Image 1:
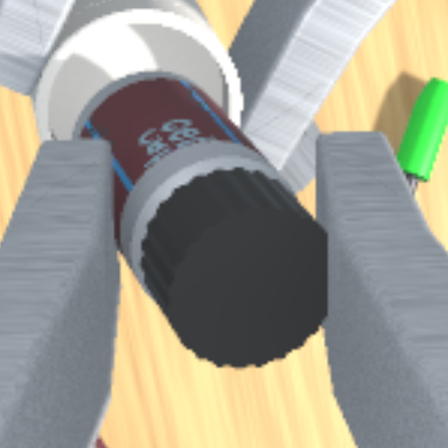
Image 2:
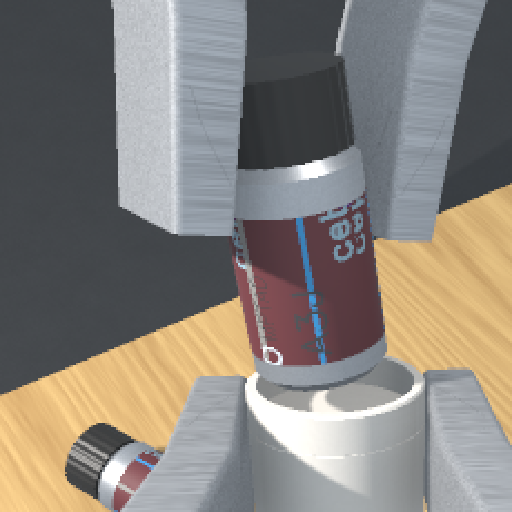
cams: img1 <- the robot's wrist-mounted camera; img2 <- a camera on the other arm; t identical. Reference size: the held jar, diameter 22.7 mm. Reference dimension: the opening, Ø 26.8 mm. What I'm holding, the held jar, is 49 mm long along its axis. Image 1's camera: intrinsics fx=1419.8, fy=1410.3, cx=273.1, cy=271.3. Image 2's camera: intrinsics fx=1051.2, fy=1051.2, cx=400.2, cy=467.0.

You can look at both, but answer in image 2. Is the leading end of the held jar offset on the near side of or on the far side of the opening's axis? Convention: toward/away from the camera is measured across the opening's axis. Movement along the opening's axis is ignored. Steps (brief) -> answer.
Image 2: leading end at (322, 366), opening at (335, 380)
Image 1: leading end at (143, 139), opening at (140, 110)
Let g be the gap along the axis, d the offset away from image 2's camera, and s the offset to the right in image 2
s ≈ -2.0 mm
In image 2 it looks 2.6 mm out along the axis: 0.93 g + 0.37 d = 2.6
In image 1 it looks -1.1 mm across the axis (right is positive): -0.71 d - 0.7 s = -1.1
Solving: g = 1.4 mm, d = 3.5 mm
So: far side

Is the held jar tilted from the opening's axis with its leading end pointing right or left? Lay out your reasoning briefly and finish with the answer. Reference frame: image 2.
Leading end at (322, 366)
30 mm back along its center line: (293, 193)
If it were straight, that would be at (315, 188)
The difference has a component of 22.2 px left
At about 6.37 px/mm, that's 22.2 / 6.37 = 3.5 mm
Its back end leans asin(3.5 / 30) = 7° that way, so its leading end points right
So: right

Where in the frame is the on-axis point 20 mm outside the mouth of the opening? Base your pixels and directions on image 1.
(161, 164)

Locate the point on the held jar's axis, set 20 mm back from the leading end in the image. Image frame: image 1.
(184, 193)

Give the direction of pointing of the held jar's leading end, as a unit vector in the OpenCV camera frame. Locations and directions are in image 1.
[-0.35, -0.44, 0.83]

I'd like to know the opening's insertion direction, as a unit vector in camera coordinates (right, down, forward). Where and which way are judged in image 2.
[0.01, 0.89, 0.45]

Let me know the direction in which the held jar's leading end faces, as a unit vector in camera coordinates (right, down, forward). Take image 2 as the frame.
[0.12, 0.85, 0.51]

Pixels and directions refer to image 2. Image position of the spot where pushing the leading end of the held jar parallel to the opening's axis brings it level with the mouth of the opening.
(323, 373)

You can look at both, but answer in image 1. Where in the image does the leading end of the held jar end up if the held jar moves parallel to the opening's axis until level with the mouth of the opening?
(142, 136)
